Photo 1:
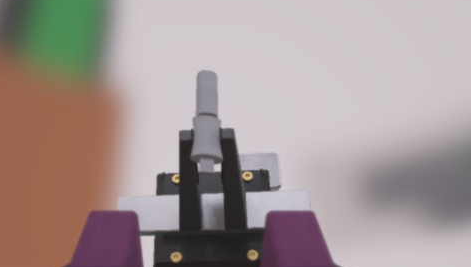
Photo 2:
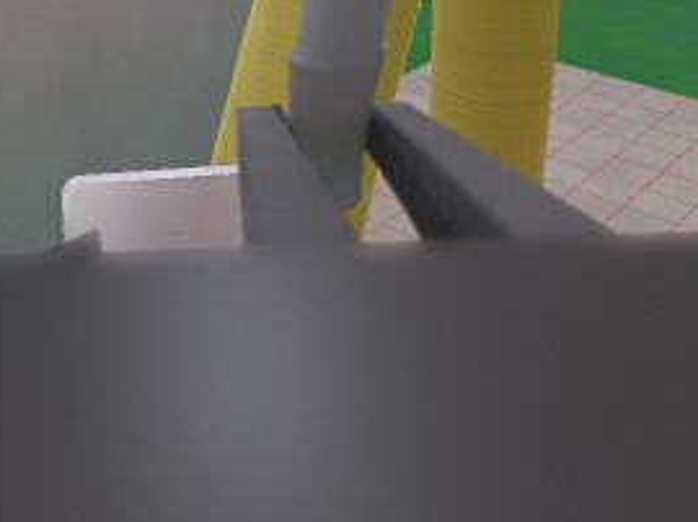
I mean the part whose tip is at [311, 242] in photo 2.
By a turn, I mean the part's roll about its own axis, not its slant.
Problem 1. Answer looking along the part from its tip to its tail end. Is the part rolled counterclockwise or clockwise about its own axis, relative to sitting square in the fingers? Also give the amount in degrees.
10 deg clockwise
